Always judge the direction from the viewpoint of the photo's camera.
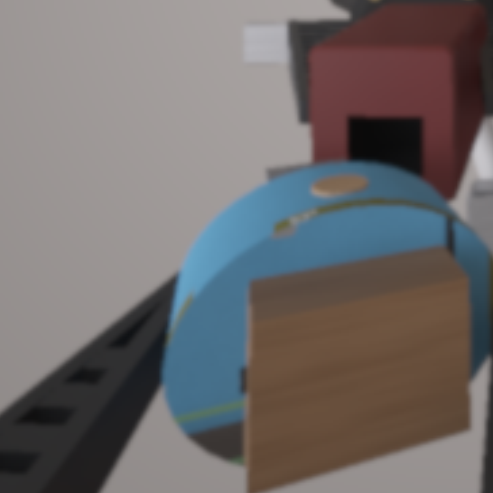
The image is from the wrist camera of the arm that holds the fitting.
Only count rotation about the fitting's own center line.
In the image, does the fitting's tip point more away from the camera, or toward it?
away
